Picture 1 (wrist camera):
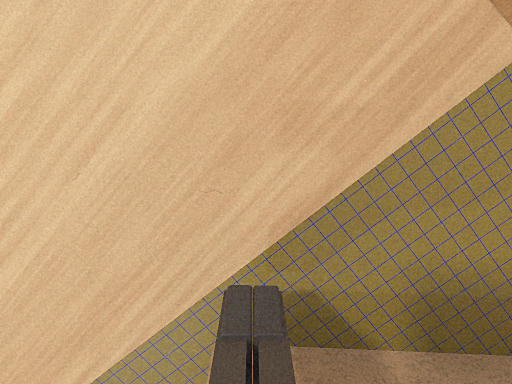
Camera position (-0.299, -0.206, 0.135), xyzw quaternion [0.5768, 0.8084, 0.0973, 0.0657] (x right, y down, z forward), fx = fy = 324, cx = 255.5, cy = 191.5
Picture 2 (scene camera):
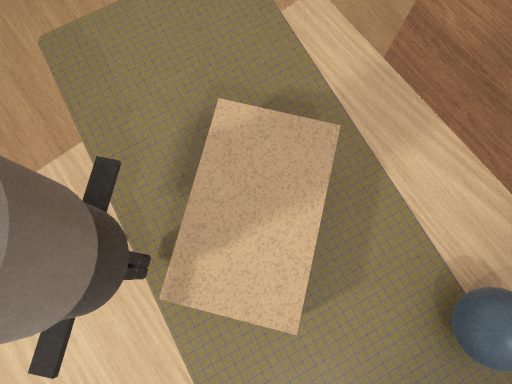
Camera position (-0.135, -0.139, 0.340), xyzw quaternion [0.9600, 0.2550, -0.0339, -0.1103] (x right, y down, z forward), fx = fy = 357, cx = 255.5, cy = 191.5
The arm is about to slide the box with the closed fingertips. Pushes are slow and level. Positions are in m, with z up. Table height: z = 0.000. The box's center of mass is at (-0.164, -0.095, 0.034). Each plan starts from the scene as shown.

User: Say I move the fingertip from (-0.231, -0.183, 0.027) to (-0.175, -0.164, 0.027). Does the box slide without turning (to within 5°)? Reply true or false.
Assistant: false

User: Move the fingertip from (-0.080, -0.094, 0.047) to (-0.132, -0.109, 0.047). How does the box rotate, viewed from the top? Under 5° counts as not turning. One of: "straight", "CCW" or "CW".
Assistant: CW

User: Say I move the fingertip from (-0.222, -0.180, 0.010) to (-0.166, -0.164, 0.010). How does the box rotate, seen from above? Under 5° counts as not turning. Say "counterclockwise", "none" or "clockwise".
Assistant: counterclockwise

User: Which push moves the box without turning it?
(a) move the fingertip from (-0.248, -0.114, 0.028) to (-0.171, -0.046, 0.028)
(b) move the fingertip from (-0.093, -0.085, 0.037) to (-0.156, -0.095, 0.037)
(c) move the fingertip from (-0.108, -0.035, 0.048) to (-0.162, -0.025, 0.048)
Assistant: (b)

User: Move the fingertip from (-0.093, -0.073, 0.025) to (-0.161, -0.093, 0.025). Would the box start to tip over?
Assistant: No.

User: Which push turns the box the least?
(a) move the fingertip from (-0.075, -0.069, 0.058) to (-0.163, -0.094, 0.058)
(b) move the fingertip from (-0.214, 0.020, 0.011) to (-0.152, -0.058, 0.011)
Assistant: (a)

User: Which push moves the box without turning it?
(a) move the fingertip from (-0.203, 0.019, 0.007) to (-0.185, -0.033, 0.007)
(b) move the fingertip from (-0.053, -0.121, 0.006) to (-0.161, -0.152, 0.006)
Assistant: (a)

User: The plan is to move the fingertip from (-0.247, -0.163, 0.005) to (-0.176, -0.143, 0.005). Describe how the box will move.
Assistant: It slides, and turns counterclockwise by about 15° (seen from above).

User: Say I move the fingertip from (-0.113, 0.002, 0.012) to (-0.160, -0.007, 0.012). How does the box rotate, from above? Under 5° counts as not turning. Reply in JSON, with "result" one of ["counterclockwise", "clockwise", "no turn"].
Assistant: {"result": "counterclockwise"}
